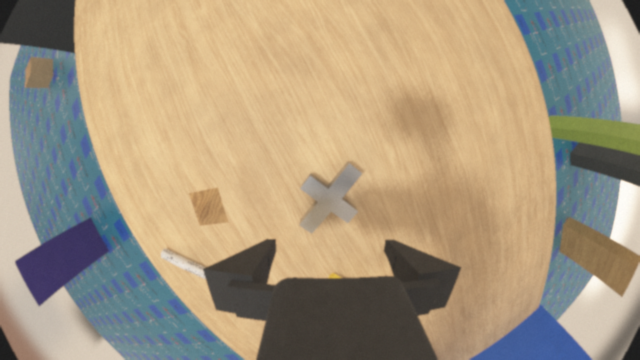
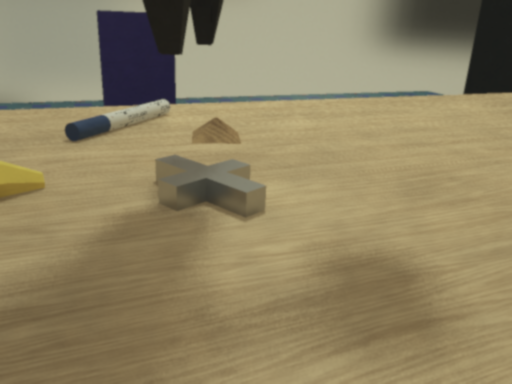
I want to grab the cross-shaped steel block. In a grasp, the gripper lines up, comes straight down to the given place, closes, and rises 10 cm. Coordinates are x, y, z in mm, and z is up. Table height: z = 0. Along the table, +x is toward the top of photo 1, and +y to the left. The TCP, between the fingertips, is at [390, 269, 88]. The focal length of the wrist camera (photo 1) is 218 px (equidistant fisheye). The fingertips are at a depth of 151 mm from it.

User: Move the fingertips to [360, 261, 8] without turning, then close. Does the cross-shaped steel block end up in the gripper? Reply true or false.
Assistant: false
